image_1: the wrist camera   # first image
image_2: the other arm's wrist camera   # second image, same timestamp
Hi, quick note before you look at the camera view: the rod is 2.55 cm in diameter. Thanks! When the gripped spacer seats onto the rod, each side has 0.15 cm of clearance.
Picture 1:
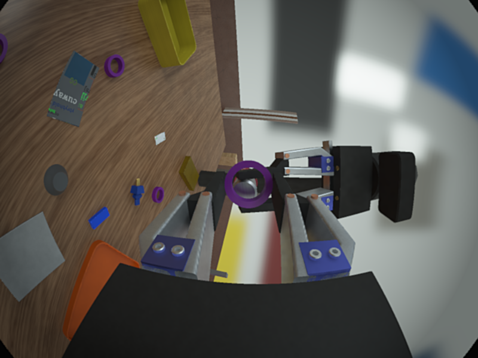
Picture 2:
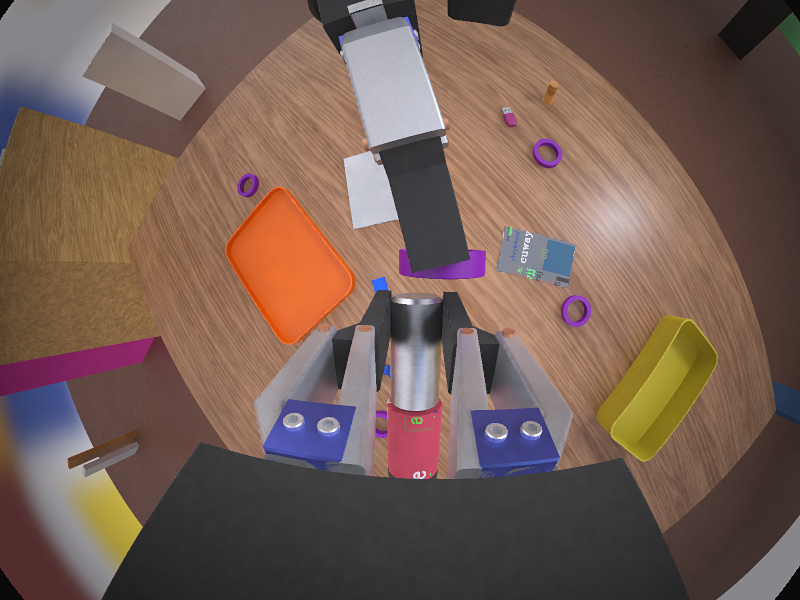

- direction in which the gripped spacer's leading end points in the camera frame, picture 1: [0.03, -0.13, 0.99]
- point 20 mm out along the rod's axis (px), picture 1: (242,198)
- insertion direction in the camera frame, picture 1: [0.07, -0.13, 0.99]
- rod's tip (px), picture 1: (243,193)
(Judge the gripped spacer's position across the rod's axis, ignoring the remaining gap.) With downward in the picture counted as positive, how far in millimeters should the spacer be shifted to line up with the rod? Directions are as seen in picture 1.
+11.9 mm
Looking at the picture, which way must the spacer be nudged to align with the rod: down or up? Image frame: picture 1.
Down
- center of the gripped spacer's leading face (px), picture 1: (248,182)
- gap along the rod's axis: 11.3 mm
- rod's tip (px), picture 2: (416,295)
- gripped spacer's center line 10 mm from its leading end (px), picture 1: (248,184)
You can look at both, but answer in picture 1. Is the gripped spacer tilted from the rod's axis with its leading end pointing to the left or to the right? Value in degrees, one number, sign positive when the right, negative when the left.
-2.2
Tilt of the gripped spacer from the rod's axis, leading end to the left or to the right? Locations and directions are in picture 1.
left
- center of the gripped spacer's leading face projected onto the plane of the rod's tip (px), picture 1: (248,180)
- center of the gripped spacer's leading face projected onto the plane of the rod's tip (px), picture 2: (441,297)
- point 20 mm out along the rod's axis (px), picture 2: (417,254)
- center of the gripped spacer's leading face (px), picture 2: (442,273)
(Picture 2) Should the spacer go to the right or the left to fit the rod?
It should go to the left.
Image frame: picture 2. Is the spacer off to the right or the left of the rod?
It's off to the right.
